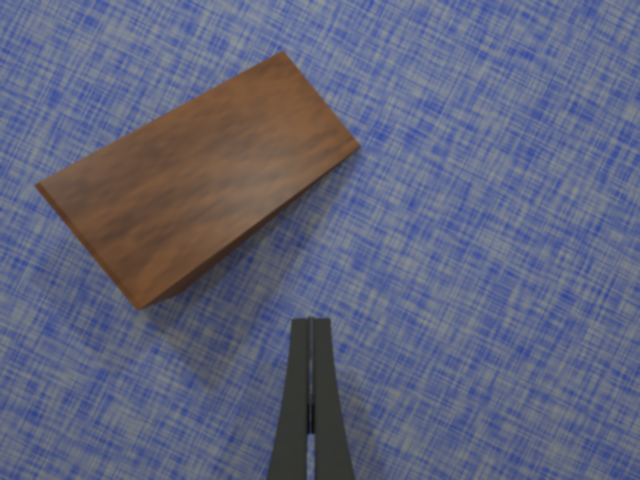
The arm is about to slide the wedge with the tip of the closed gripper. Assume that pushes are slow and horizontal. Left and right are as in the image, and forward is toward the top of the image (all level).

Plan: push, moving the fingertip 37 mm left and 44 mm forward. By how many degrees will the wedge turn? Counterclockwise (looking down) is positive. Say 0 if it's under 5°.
0

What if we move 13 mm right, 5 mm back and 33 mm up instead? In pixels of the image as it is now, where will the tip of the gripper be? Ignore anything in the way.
(358, 375)

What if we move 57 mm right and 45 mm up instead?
(540, 372)
